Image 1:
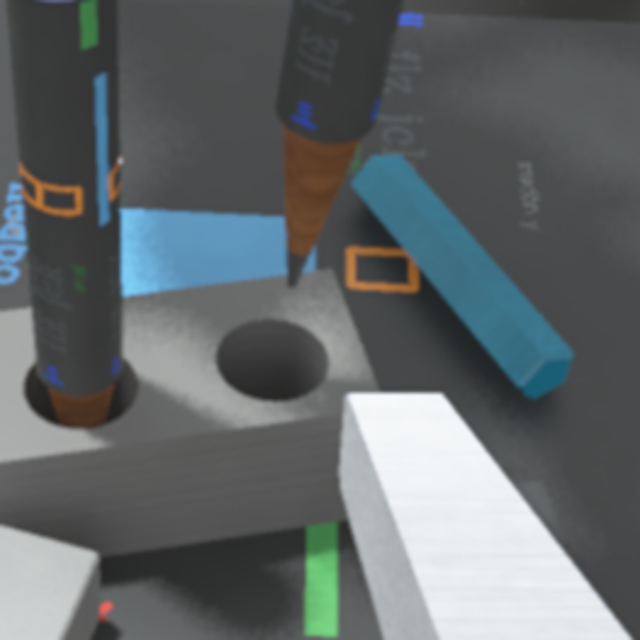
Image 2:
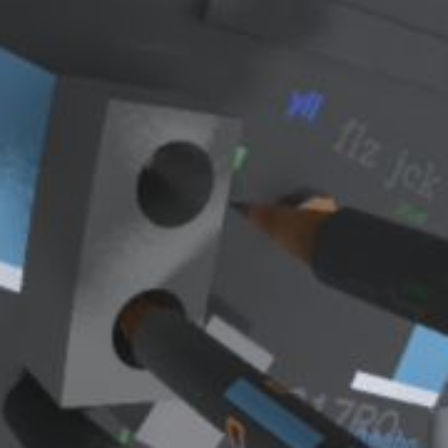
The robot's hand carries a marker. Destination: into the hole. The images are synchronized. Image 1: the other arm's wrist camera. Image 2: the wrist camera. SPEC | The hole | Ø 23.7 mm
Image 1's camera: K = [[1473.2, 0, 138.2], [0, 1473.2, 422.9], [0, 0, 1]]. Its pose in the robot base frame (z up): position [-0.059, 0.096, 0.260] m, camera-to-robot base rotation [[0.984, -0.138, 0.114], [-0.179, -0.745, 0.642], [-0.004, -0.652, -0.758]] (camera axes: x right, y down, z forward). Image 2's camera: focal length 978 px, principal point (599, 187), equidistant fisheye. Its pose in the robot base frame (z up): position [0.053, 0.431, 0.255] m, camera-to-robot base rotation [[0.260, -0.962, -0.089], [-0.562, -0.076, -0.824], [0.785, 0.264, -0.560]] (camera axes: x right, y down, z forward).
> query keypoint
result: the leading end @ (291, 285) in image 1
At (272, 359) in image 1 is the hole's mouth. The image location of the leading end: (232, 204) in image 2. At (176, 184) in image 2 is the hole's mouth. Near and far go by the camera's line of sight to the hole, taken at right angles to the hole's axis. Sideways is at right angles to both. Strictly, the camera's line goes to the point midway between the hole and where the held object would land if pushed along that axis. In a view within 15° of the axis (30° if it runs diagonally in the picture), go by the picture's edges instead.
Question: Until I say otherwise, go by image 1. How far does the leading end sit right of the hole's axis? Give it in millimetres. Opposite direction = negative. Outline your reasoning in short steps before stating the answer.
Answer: Leading end at (291, 285), hole at (272, 359)
Gap along the axis ≈ 23.5 mm
Pushed straight in, it lands at (283, 367)
Its miss has a component of 11.7 px right
Scale that way ≈ 4.85 px/mm
Offset = 11.7 / 4.85 = 2.4 mm
Final answer: 2.4
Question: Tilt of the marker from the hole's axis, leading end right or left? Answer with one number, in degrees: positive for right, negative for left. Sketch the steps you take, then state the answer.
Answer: Leading end at (291, 285)
50 mm back along its center line: (333, 73)
If it were straight, that would be at (313, 70)
The difference has a component of 19.8 px right
At about 5.97 px/mm, that's 19.8 / 5.97 = 3.3 mm
Its back end leans asin(3.3 / 50) = 4° that way, so its leading end points left
Final answer: -4
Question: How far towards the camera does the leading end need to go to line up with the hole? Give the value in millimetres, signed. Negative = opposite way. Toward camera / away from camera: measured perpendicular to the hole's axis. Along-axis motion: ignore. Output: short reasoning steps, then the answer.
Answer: Image 1: leading end at (291, 285), hole at (272, 359)
Image 2: leading end at (232, 204), hole at (176, 184)
Let g be the gap along the axis, d the offset away from image 1's camera, and s the offset to the right in image 1
s ≈ 2.4 mm
In image 1 it looks 14.7 mm out along the axis: 0.69 g + 0.73 d = 14.7
In image 2 it looks 14.5 mm out along the axis: 0.54 g - 0.84 d - 0.03 s = 14.5
Solving: g = 23.6 mm, d = -2.2 mm
Final answer: -2.2
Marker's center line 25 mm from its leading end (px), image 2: (293, 228)
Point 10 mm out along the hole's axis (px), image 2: (194, 195)
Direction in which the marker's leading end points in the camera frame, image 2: [-0.81, -0.20, 0.55]
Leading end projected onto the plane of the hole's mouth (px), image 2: (185, 179)
